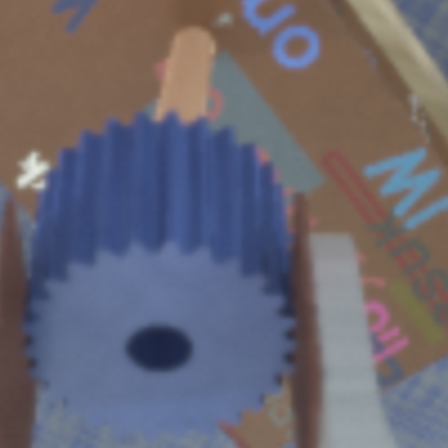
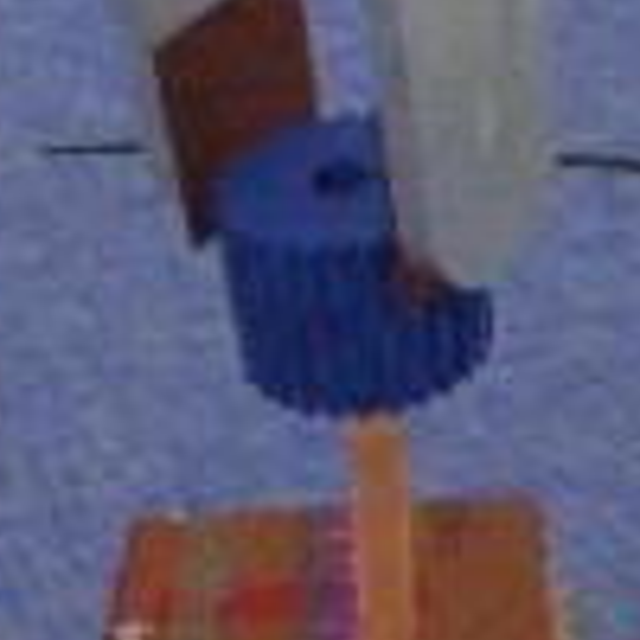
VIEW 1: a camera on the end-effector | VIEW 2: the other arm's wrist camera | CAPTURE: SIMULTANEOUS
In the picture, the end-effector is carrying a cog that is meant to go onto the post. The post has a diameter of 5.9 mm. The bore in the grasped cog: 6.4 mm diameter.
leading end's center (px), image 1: (162, 214)
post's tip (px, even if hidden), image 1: (169, 176)
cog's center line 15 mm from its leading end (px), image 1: (160, 310)
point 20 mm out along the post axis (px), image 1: (152, 263)
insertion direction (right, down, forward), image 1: [0.07, -0.55, 0.83]
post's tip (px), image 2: (374, 426)
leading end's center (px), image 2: (368, 345)
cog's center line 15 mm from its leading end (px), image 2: (348, 223)
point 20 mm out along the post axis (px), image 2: (362, 248)
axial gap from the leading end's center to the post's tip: 9.2 mm
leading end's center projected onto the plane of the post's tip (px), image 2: (374, 426)
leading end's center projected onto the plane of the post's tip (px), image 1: (169, 176)
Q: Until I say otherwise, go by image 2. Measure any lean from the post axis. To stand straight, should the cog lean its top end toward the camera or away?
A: away
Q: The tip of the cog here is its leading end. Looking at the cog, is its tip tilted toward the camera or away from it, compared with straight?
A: away
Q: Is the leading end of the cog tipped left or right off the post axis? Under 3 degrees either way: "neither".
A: right
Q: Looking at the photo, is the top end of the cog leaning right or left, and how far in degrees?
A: Left, 4°
